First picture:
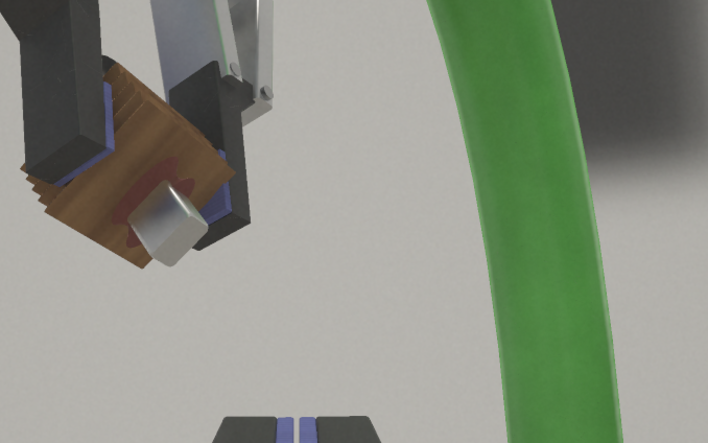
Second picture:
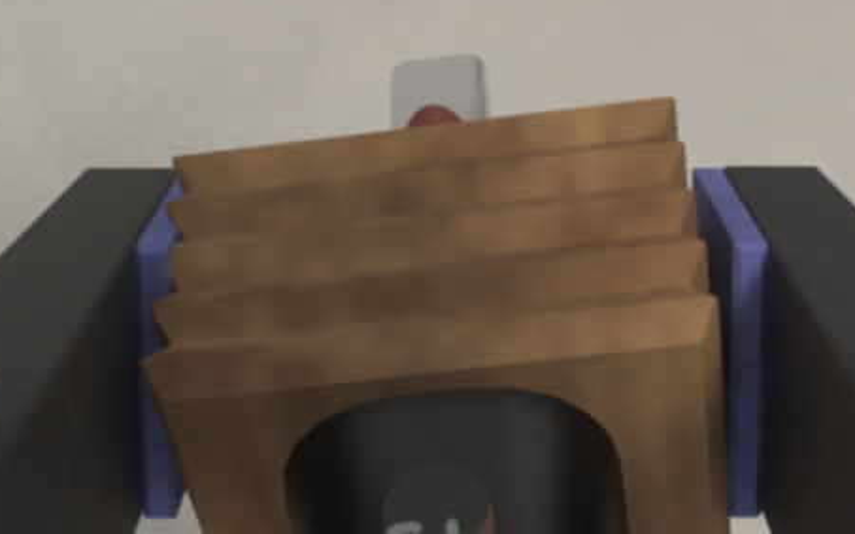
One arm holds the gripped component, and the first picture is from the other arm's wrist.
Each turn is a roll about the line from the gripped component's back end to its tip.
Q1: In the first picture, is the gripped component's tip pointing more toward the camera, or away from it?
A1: toward

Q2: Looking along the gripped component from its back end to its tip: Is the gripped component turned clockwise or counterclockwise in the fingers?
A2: counterclockwise
